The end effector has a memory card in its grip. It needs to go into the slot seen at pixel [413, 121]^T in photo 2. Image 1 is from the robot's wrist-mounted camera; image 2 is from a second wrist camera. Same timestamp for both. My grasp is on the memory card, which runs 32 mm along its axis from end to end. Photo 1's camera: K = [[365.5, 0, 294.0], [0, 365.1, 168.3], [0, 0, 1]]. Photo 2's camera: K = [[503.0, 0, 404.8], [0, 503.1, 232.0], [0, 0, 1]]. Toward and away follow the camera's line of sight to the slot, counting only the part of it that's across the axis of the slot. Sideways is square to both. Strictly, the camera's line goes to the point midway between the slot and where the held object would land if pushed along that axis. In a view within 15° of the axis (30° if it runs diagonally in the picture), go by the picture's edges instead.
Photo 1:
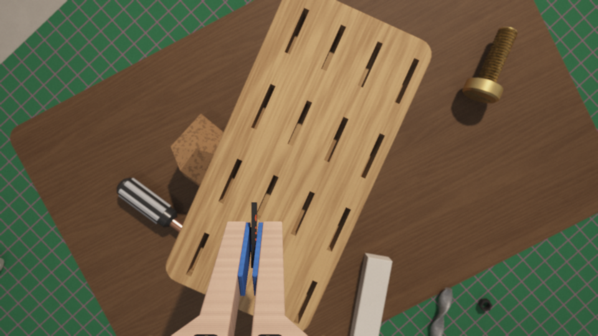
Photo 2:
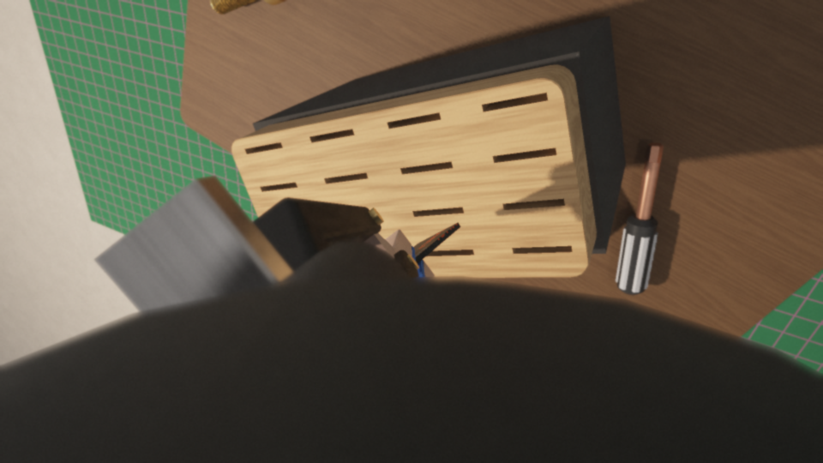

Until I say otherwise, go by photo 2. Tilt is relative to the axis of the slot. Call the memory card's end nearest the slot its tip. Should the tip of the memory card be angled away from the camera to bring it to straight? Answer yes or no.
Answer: yes
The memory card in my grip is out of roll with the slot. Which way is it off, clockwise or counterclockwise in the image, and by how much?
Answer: Counterclockwise, by 24°.
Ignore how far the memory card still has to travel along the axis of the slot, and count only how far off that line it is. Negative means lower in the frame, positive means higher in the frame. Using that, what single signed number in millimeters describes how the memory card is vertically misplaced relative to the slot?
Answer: -40 mm
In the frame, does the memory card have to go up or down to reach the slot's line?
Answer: It has to go up in the frame.
